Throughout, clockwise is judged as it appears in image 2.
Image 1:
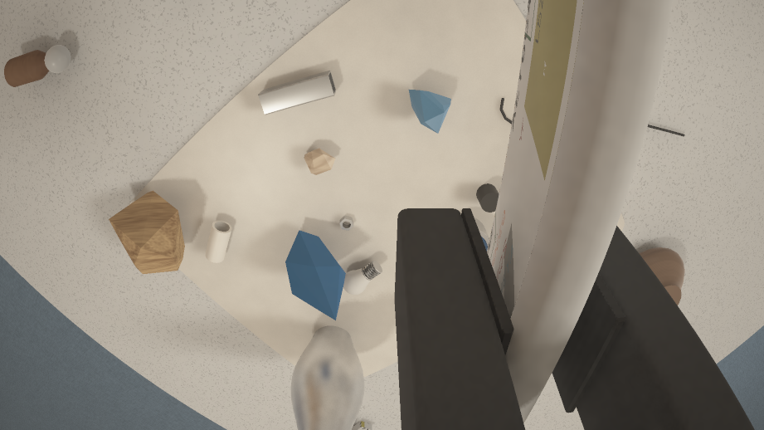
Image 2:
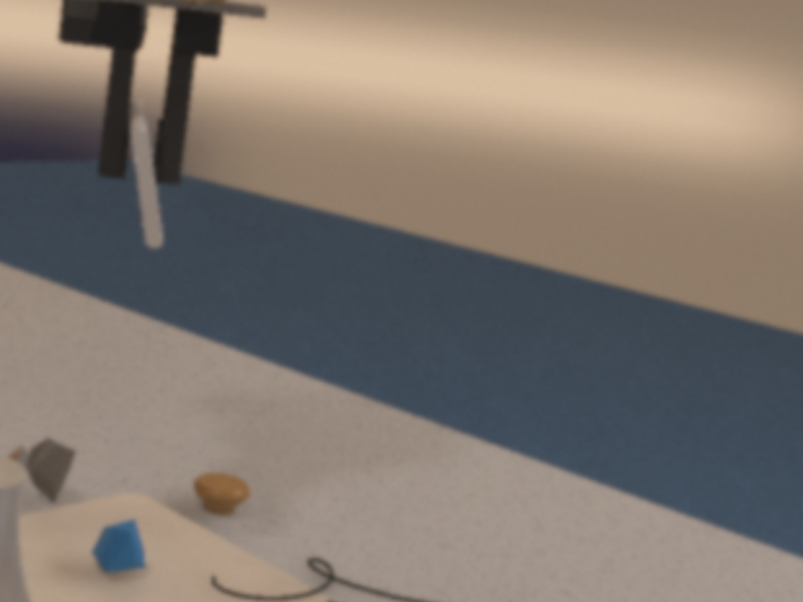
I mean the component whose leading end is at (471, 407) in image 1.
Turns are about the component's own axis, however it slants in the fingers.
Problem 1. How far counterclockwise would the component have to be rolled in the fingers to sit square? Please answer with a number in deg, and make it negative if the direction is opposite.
-15
